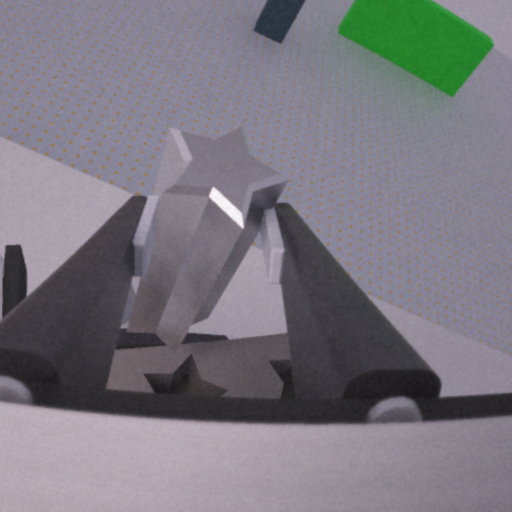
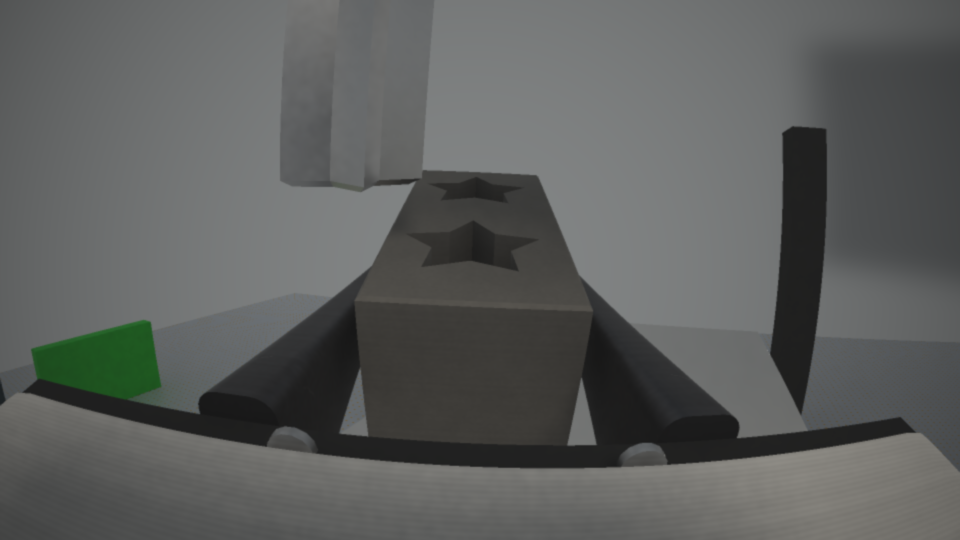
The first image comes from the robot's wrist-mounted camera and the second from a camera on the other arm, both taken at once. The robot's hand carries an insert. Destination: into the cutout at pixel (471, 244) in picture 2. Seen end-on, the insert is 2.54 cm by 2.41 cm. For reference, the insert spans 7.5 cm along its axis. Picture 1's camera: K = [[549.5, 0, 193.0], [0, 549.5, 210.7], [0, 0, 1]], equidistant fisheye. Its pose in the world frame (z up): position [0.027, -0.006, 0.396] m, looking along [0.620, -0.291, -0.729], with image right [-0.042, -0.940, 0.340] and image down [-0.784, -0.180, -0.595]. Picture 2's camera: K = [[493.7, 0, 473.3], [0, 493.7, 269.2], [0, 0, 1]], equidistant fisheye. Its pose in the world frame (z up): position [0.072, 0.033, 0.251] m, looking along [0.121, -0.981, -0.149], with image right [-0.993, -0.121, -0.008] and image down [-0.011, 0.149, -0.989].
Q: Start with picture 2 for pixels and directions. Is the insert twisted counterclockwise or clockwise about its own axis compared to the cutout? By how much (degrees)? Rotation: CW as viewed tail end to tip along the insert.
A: clockwise, 11°

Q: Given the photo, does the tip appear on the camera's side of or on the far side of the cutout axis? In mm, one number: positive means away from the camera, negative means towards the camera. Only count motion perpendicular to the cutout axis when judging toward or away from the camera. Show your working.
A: Picture 2: tip at [348, 182], cutout at [471, 244]
Picture 1: tip at [164, 314], cutout at [183, 395]
Let g be the gap along the axis, d the offset away from picture 2's camera, and s the offset to the right in picture 2
s ≈ -23.0 mm
In picture 2 it looks 10.4 mm out along the axis: 0.93 g + 0.37 d + 0.05 s = 10.4
In picture 1 it looks -11.3 mm across the axis (right is positive): 0.88 d + 0.47 s = -11.3
Solving: g = 12.6 mm, d = -0.6 mm
So: -0.6

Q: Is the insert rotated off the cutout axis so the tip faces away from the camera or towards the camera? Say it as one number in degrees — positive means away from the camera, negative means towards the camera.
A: -6

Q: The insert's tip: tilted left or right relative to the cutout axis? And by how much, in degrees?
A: left, 3°
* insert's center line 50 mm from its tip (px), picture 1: [197, 231]
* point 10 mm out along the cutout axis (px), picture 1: [185, 386]
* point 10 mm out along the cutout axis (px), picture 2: [473, 194]
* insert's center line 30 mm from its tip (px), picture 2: [357, 16]
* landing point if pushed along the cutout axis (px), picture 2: [351, 246]
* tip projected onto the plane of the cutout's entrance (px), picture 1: [163, 329]
